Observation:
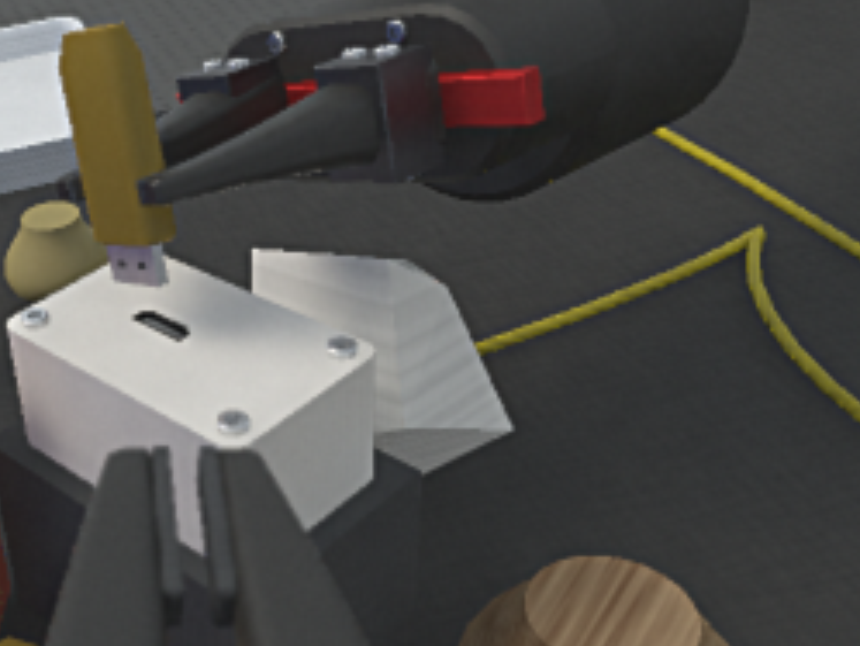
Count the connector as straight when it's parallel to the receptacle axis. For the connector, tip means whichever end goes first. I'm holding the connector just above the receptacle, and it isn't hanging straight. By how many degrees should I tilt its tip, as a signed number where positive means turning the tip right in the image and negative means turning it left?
-5°

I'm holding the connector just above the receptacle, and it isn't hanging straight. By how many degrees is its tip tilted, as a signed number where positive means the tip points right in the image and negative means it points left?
5°

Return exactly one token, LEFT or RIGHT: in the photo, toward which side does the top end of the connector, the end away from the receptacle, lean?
LEFT

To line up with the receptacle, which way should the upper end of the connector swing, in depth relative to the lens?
Toward the lens

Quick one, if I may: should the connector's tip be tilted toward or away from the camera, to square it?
Away

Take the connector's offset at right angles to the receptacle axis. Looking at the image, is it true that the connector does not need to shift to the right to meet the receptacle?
No

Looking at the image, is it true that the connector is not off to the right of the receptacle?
Yes

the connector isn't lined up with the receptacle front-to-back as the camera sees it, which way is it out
forward, toward the camera

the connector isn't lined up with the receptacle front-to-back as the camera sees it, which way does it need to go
back, away from the camera

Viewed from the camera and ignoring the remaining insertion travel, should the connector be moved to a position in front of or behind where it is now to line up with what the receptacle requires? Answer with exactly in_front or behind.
behind
